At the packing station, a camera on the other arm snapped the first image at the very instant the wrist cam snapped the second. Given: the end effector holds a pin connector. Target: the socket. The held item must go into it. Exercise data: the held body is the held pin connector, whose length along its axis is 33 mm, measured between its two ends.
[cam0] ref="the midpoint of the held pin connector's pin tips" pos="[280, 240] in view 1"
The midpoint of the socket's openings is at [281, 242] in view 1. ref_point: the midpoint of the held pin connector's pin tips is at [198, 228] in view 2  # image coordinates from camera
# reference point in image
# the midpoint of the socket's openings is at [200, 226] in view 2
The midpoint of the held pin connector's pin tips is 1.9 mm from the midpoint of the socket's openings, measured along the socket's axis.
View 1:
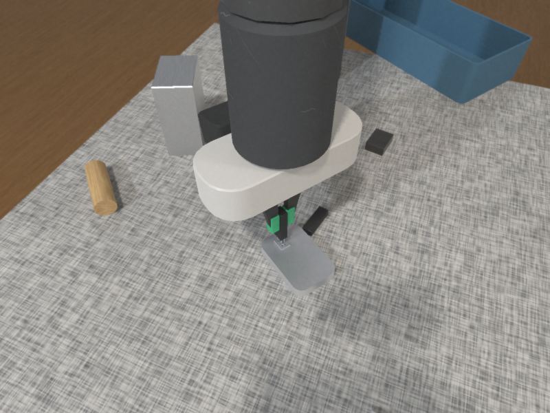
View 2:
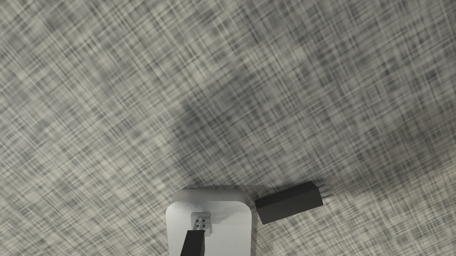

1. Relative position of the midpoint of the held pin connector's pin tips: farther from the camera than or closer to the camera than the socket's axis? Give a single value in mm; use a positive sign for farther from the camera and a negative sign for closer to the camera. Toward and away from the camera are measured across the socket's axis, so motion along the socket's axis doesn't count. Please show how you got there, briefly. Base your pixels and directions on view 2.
View 2: tip at [198, 228], socket at [200, 226]
View 1: tip at [280, 240], socket at [281, 242]
Let g be the gap along the axis, d the offset away from view 2's camera, and s the offset to the right in view 2
s ≈ -0.6 mm
In view 2 it looks 0.7 mm out along the axis: 0.69 g + 0.72 d = 0.7
In view 1 it looks 1.6 mm out along the axis: 0.58 g - 0.74 d + 0.33 s = 1.6
Solving: g = 2.0 mm, d = -0.9 mm
Answer: -0.9
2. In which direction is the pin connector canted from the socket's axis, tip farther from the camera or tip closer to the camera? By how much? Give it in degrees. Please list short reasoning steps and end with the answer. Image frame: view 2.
If it were straight, the pin connector would be seen about 44° from end-on
It's seen about 42° from end-on
Its back end leans 44 - 42 = 2° closer to the camera, so its tip points farther from the camera
Answer: Farther, 2°
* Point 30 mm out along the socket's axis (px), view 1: [282, 217]
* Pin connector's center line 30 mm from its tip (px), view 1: [280, 213]
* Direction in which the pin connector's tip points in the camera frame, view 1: [0.02, 0.68, 0.73]
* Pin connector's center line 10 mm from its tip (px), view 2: [194, 250]
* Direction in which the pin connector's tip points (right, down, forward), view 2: [-0.01, -0.18, 0.98]
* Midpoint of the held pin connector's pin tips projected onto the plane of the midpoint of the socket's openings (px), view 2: [199, 224]
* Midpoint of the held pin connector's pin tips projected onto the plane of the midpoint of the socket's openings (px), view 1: [280, 241]
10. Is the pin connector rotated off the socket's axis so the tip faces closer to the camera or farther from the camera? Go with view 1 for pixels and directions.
Closer
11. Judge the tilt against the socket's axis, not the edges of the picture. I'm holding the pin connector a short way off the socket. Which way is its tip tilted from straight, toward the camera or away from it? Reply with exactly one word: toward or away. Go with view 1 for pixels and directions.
toward
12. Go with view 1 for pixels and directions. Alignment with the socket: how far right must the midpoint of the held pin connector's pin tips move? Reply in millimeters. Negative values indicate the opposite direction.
0.8
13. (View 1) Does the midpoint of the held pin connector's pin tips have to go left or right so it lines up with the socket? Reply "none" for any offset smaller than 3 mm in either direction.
none
